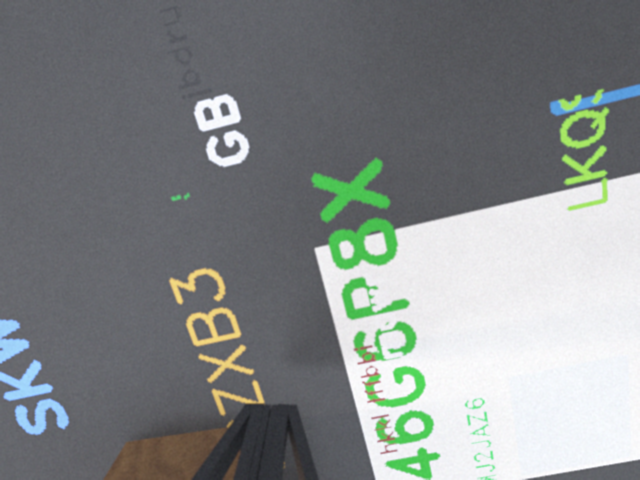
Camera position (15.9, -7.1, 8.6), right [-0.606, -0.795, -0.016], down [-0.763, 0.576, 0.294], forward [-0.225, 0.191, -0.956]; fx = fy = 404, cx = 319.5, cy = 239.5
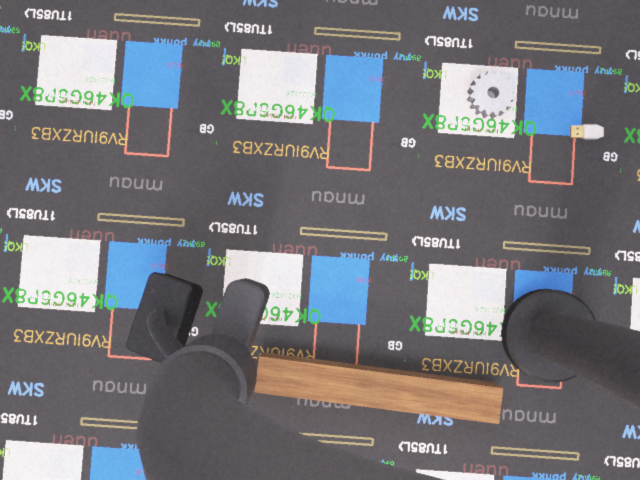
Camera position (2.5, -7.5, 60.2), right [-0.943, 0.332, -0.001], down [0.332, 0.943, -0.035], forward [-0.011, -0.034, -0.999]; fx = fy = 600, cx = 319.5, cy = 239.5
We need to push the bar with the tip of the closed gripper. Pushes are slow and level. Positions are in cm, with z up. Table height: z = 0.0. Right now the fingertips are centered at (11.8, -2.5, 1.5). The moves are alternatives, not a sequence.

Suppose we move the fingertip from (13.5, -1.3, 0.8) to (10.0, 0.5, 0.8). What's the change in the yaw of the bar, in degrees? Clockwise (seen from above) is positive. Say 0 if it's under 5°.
0

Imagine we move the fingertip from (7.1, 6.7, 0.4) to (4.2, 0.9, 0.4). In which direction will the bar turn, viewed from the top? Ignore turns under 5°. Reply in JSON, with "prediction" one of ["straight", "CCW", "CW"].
{"prediction": "CW"}

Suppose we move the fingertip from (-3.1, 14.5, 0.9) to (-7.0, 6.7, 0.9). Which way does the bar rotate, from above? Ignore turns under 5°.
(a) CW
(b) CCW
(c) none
b

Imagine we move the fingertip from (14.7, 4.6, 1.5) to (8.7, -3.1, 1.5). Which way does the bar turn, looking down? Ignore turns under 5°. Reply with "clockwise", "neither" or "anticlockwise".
clockwise

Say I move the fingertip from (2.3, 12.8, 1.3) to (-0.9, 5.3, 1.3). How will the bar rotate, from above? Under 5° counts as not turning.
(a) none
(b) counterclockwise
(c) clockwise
b
